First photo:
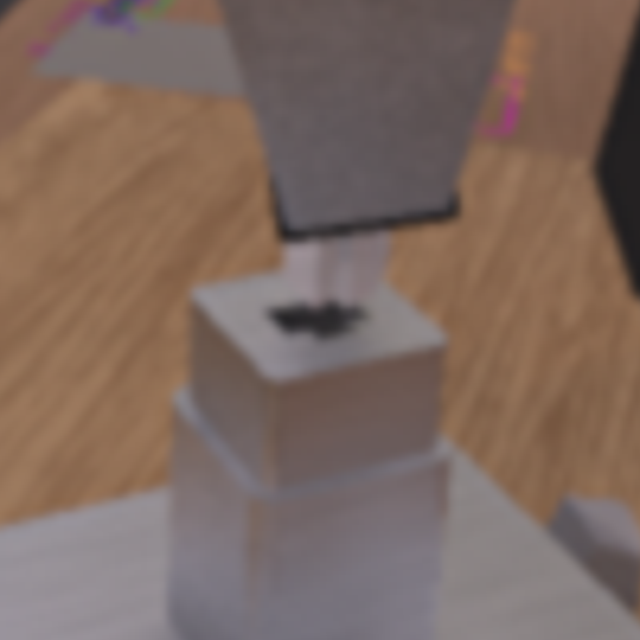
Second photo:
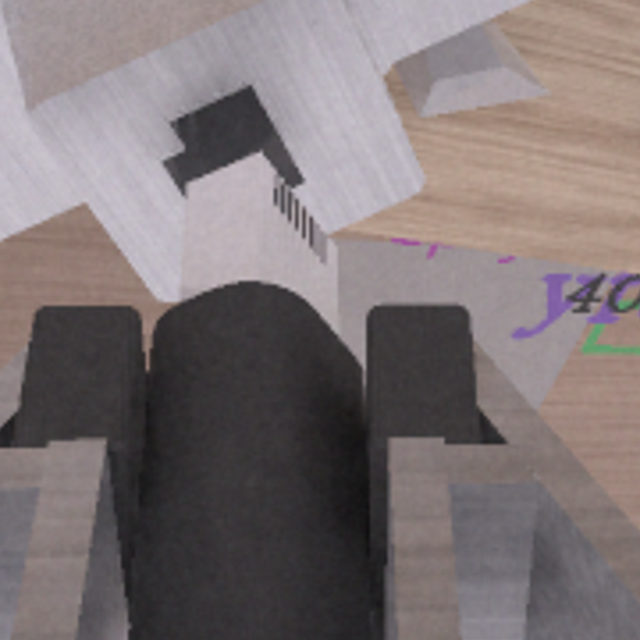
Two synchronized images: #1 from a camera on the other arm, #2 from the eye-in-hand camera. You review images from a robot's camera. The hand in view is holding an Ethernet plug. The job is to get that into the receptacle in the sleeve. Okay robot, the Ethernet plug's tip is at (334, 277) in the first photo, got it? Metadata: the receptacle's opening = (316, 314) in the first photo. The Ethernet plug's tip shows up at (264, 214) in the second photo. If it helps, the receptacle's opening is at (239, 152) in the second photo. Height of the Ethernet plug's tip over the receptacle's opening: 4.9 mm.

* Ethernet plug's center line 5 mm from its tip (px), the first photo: (337, 248)
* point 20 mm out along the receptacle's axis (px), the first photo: (325, 172)
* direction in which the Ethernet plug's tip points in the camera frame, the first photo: [-0.01, 0.79, 0.61]
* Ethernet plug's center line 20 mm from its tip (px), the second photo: (259, 407)
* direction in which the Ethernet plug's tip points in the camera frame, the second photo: [-0.06, -0.78, 0.63]
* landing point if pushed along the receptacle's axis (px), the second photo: (249, 171)
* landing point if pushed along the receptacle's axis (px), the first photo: (332, 311)

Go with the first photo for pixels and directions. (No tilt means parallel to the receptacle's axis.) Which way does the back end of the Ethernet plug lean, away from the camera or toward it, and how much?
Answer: Toward the camera, 14.7 degrees.

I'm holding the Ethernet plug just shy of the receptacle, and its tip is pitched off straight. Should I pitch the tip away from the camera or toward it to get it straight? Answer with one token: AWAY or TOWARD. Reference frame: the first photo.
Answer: TOWARD

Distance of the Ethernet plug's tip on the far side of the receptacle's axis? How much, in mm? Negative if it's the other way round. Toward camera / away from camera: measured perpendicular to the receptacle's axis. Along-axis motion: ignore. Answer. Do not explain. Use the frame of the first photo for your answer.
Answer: 1

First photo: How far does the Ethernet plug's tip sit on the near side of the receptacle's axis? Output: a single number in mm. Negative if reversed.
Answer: -1

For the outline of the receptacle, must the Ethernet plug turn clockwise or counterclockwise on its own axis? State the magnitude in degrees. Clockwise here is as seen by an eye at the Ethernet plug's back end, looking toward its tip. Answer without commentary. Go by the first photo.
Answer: clockwise, 9.6 degrees

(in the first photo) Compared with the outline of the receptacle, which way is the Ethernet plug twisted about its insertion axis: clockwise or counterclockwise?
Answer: It's twisted counterclockwise.
